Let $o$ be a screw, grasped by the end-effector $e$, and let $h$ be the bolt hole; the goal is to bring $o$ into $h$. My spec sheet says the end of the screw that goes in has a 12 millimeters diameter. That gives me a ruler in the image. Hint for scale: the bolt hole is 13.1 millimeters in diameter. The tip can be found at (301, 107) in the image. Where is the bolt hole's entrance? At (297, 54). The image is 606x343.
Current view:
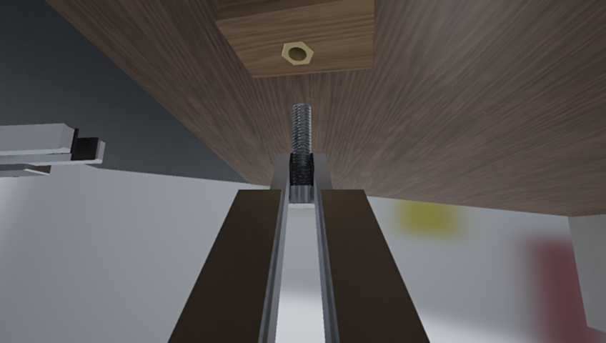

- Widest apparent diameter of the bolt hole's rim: 19 px
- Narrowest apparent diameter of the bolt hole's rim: 14 px
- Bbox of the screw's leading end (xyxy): [292, 102, 310, 111]
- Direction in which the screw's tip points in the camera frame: [0.00, -0.97, 0.23]
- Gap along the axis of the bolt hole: 42 mm
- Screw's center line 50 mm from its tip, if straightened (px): (292, 184)
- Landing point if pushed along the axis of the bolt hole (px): (308, 52)
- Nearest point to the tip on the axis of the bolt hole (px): (289, 108)
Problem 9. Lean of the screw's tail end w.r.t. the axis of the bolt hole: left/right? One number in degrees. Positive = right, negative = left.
6
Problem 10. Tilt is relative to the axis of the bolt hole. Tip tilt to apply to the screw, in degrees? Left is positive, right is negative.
-6°
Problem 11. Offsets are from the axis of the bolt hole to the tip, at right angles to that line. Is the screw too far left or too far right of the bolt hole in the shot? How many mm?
Right, 7 mm
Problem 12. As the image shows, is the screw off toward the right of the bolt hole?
Yes
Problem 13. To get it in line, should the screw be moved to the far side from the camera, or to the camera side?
To the far side from the camera, 4 mm.
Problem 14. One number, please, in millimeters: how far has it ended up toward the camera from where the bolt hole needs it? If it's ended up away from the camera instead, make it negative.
+4 mm
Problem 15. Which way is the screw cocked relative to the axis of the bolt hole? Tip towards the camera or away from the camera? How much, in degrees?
Towards, 1°
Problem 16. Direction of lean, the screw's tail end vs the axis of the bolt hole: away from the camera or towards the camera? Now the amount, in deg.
Away, 1°
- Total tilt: 6°
